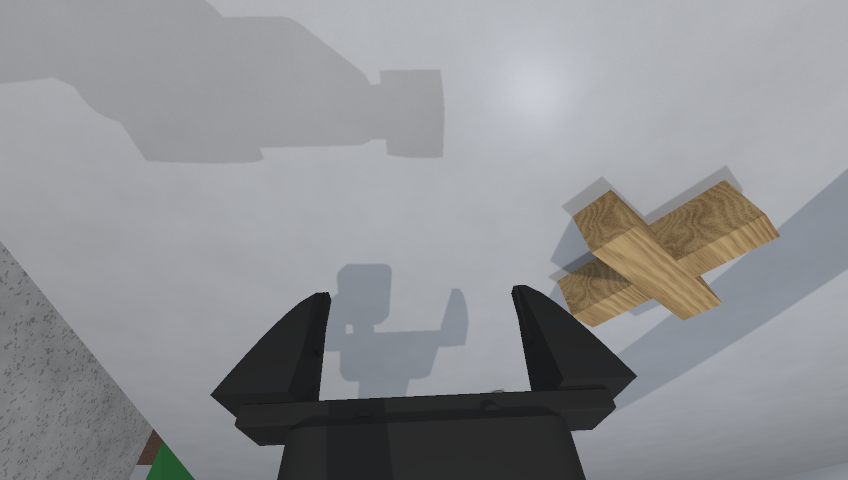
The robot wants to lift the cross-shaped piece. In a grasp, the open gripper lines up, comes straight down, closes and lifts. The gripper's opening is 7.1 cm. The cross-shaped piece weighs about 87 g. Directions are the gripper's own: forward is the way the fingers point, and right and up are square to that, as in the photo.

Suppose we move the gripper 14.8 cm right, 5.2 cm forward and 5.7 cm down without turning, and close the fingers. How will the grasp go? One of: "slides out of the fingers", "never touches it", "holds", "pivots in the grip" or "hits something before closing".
holds

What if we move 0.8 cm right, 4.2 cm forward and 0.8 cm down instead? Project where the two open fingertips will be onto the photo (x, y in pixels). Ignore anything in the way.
(362, 234) and (505, 230)

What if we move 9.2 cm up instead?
(236, 15) and (594, 10)

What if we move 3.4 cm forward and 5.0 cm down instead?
(357, 299) and (482, 294)

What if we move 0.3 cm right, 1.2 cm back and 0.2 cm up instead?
(332, 318) and (529, 310)
